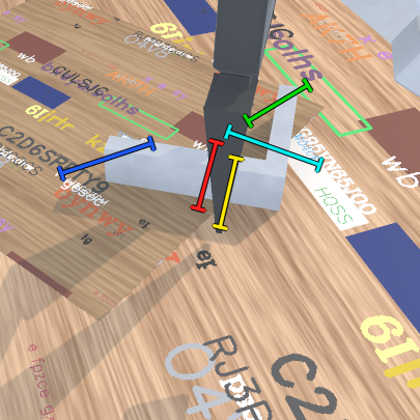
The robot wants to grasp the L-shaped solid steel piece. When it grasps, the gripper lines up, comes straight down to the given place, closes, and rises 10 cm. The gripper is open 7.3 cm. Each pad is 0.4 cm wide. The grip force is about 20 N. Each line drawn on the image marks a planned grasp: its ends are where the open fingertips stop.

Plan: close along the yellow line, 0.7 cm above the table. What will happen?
It's held firmly, and lifts cleanly.
